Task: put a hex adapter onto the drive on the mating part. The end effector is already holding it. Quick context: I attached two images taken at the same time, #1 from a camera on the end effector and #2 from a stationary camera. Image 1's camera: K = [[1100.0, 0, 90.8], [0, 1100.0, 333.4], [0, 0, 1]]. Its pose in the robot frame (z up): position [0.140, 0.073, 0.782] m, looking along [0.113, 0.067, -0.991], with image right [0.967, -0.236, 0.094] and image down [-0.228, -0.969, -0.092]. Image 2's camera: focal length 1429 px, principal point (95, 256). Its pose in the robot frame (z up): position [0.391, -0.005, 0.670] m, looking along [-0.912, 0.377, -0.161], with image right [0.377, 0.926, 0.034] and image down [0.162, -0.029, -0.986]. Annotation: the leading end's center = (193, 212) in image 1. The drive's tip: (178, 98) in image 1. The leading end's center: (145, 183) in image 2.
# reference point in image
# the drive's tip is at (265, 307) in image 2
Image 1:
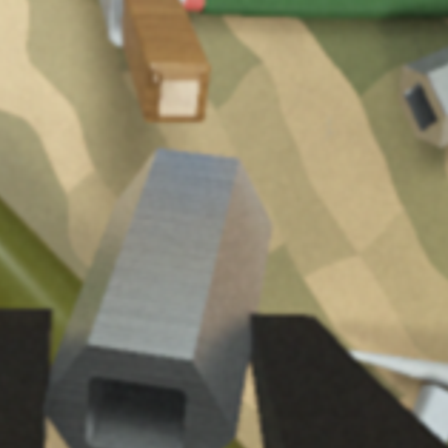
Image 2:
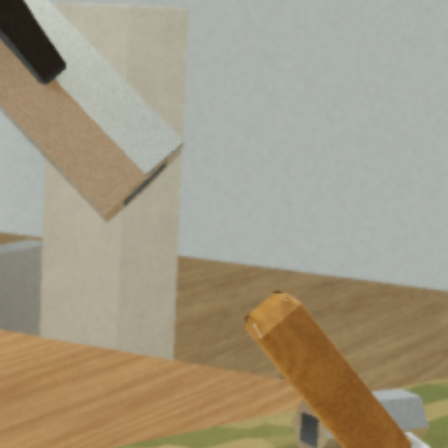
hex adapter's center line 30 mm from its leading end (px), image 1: (152, 358)
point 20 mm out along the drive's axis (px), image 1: (201, 160)
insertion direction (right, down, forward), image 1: [-0.09, -0.59, 0.81]
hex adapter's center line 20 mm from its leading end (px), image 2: (63, 98)
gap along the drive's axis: 30 mm
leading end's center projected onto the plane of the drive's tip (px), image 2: (250, 314)
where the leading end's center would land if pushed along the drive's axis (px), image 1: (161, 114)

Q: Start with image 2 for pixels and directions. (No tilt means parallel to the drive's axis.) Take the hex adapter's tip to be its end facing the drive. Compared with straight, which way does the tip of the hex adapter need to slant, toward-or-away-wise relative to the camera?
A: Away from the camera

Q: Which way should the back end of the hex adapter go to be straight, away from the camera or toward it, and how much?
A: Toward the camera, 17 degrees.

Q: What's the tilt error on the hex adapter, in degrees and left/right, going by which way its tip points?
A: 5° right

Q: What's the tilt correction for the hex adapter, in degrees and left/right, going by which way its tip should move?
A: 5° left

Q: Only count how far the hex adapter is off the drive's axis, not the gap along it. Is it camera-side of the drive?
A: No.

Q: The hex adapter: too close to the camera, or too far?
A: Too far

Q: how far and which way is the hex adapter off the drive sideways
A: 3 mm left

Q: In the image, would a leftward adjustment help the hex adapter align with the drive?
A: No

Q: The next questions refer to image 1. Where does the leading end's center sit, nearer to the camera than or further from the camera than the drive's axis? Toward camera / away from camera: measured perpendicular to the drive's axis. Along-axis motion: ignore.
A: further

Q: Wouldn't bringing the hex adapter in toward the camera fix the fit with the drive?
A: Yes
